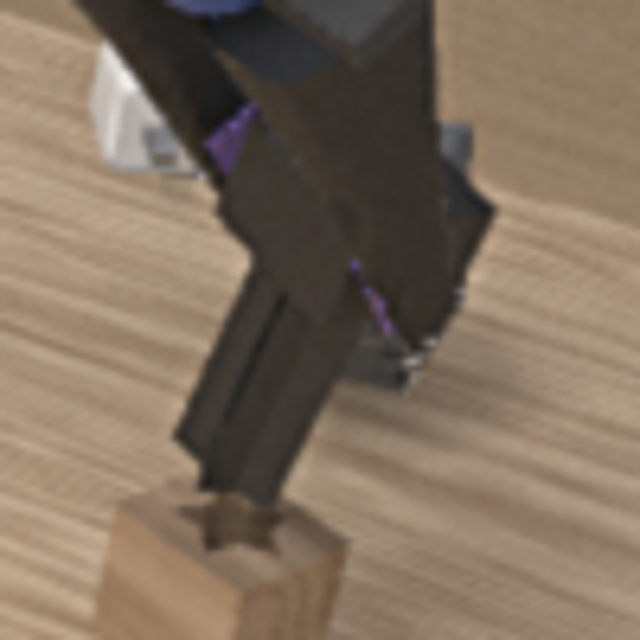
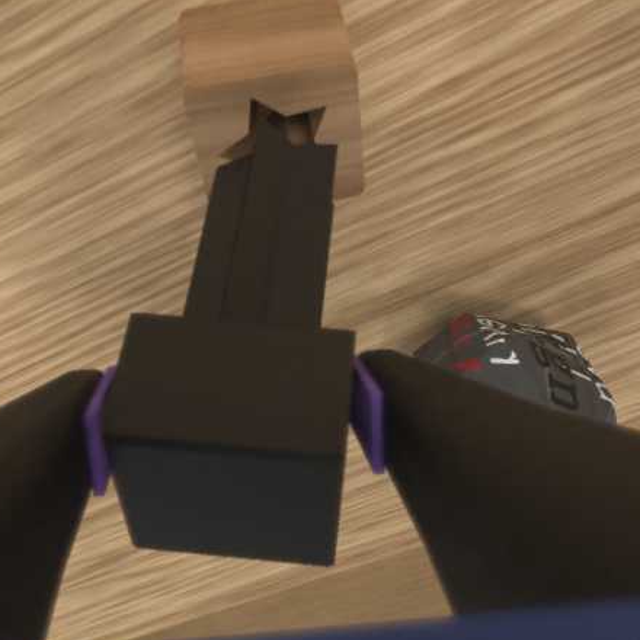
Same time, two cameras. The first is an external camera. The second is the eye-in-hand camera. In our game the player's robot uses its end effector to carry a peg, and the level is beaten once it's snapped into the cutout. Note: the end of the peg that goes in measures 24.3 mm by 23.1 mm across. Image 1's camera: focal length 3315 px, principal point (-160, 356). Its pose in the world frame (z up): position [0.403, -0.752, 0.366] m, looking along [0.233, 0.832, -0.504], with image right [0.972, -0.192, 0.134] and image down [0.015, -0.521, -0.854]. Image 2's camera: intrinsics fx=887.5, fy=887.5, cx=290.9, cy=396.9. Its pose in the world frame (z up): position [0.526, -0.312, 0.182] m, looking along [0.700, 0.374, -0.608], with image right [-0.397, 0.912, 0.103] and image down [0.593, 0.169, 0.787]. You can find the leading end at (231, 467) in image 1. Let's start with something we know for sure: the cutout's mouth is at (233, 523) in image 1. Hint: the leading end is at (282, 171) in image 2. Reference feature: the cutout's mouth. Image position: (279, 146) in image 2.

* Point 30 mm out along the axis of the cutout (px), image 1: (264, 390)
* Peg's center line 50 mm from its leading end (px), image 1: (327, 266)
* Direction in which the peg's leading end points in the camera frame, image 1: [-0.27, 0.74, 0.61]
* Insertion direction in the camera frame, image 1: [-0.13, 0.85, 0.50]
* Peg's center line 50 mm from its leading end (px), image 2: (248, 378)
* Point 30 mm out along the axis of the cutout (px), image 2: (294, 245)
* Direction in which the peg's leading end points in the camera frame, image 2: [0.10, -0.81, 0.58]
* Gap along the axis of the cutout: 14 mm
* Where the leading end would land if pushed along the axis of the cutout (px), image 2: (275, 126)
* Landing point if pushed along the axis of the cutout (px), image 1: (217, 531)

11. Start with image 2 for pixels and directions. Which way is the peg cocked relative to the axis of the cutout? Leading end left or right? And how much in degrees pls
Right, 12 degrees

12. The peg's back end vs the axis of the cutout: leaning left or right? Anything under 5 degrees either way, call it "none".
Left

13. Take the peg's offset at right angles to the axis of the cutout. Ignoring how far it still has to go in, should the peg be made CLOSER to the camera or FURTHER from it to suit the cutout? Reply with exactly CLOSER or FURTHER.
FURTHER

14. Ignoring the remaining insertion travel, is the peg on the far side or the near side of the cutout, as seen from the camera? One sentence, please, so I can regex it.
It is on the near side.

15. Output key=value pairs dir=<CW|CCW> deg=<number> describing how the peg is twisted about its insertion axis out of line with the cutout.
dir=CW deg=7

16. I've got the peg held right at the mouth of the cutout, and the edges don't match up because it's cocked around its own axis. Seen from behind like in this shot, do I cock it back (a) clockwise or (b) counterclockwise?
b
